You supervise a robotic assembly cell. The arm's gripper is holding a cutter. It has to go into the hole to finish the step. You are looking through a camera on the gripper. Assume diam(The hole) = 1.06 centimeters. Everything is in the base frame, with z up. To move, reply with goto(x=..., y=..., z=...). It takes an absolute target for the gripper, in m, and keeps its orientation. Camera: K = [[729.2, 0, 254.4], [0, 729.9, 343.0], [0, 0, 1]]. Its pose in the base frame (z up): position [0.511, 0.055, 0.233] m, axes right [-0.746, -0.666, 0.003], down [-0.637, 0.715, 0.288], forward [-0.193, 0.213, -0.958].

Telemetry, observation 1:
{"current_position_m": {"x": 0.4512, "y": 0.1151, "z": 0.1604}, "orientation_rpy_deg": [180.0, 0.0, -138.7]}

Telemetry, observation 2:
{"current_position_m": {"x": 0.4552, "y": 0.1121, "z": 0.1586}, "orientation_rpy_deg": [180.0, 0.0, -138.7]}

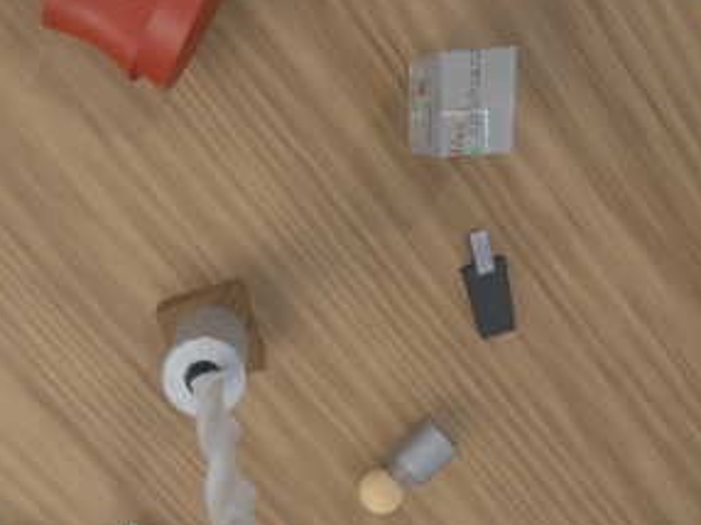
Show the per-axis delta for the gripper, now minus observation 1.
{"x": 0.0040, "y": -0.0030, "z": -0.0018}

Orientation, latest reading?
[180.0, 0.0, -138.7]
